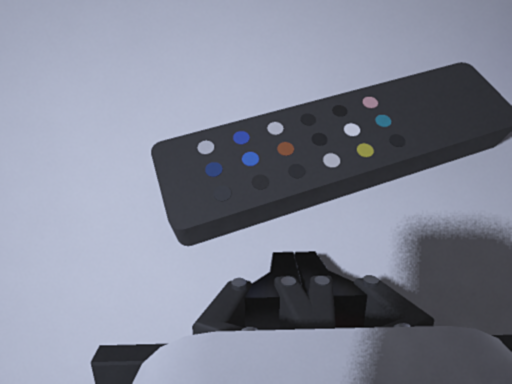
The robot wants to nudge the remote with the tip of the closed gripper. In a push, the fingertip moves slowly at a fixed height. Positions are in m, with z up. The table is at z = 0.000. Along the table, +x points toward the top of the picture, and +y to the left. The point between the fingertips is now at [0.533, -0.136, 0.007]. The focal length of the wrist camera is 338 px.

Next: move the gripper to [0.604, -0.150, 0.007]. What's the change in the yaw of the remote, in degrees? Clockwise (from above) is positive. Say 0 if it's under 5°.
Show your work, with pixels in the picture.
The push goes from [293, 271] to [313, 128].
In the picture, it goes mostly up.
The center of mass is at [339, 144].
The push's line passes left of the center of mass.
Pushing up, left of the center of mass, turns it clockwise.
Answer: 24
